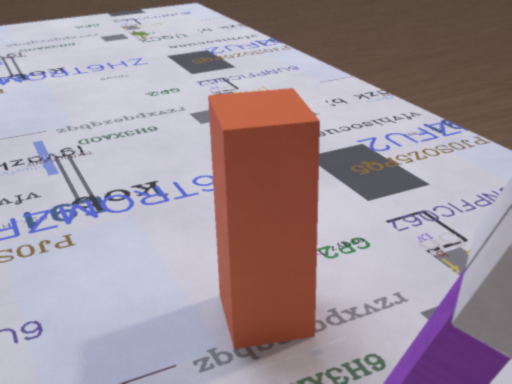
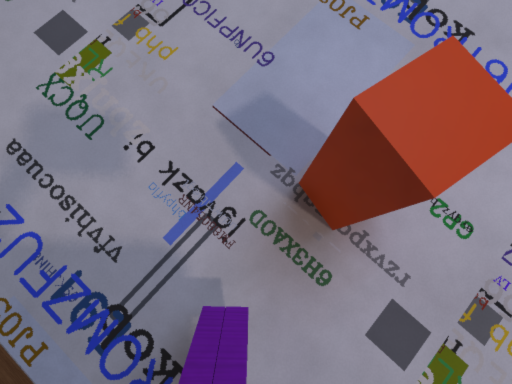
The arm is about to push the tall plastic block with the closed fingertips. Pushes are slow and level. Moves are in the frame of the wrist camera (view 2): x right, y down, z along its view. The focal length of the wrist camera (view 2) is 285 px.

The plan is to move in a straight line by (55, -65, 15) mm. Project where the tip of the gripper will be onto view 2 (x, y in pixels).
(347, 168)

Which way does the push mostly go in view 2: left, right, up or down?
up

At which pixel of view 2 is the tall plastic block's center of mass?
(373, 164)

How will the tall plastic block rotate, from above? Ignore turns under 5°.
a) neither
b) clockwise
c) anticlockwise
b

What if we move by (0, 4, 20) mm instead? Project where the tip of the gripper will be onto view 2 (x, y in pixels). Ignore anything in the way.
(230, 313)
